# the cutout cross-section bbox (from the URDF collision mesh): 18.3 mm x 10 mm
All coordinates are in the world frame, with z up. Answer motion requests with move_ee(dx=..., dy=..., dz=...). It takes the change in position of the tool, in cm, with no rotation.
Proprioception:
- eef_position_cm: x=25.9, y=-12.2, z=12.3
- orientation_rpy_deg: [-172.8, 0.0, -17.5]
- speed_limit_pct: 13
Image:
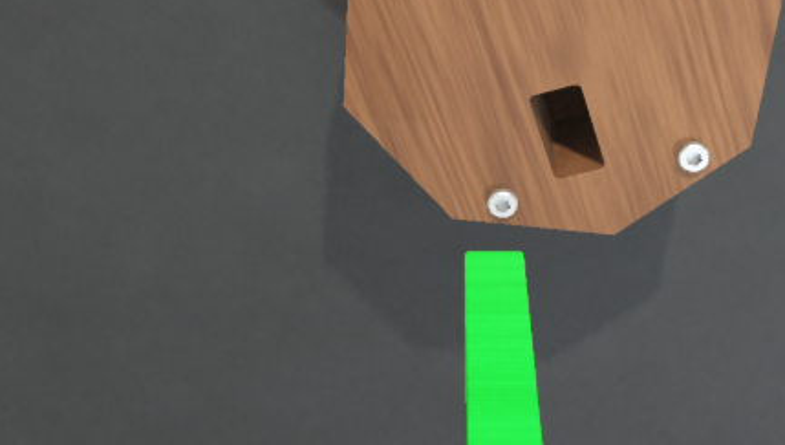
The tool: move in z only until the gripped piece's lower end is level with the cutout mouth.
move_ee(dx=0.0, dy=0.0, dz=-4.3)

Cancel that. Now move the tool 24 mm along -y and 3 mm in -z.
move_ee(dx=0.0, dy=-2.4, dz=-0.3)
